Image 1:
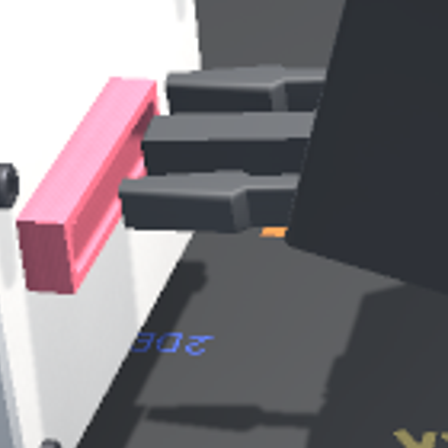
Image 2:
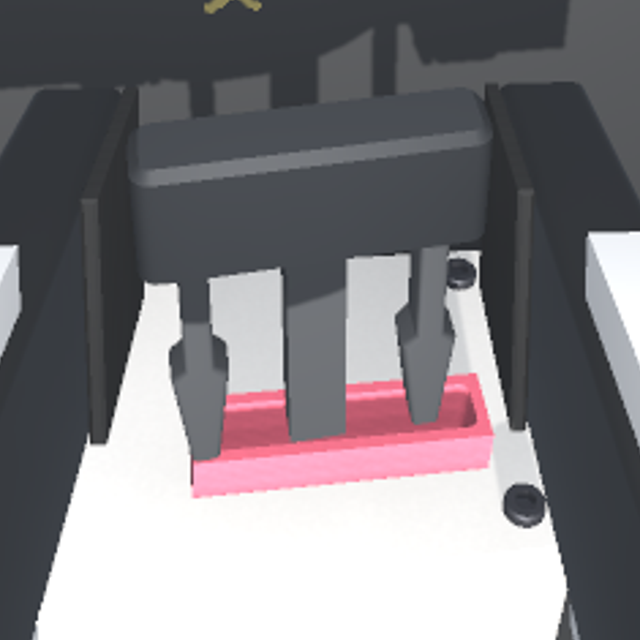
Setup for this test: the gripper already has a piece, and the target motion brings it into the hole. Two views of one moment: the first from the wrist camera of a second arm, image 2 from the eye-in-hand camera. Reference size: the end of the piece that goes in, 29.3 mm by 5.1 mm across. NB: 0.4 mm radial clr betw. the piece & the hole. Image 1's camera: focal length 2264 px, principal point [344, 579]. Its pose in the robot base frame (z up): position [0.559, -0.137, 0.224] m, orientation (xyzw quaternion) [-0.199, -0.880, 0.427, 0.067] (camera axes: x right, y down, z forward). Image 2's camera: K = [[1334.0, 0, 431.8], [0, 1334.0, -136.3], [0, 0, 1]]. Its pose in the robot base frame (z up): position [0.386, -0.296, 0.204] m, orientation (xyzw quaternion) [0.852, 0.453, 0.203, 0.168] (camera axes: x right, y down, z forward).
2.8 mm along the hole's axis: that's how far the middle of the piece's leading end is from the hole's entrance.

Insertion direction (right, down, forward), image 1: [-0.97, -0.10, 0.21]
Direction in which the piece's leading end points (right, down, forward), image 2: [-0.04, 0.85, 0.52]
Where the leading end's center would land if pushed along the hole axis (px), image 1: [123, 146]
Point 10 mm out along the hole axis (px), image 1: [203, 189]
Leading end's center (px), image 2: [314, 421]
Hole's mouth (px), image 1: [116, 183]
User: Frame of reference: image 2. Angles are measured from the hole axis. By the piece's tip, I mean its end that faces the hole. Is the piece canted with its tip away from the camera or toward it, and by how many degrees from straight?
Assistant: Tip away from the camera, 4°
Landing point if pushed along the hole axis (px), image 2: [312, 439]
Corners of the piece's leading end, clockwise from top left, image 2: [189, 420], [428, 382], [438, 421], [192, 462]
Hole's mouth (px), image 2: [342, 416]
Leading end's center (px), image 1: [148, 148]
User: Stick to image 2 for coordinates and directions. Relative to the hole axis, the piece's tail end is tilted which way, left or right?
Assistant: Left
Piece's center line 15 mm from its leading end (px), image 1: [280, 145]
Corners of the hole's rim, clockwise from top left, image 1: [153, 96], [158, 142], [77, 277], [69, 228]
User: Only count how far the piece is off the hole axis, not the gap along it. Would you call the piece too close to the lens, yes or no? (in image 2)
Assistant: Yes
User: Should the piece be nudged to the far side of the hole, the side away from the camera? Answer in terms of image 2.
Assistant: Yes
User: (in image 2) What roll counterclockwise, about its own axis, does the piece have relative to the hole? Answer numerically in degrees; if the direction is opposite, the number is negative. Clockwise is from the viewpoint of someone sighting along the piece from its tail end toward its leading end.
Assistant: 2
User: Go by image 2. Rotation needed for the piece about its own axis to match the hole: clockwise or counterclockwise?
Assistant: Clockwise
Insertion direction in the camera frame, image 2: [-0.10, 0.88, 0.46]
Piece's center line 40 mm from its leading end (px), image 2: [312, 144]
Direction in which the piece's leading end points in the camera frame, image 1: [-0.98, -0.02, 0.18]
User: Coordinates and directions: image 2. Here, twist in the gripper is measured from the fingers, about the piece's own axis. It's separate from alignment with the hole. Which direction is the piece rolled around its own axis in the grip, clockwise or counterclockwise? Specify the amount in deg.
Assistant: Counterclockwise, 9 deg
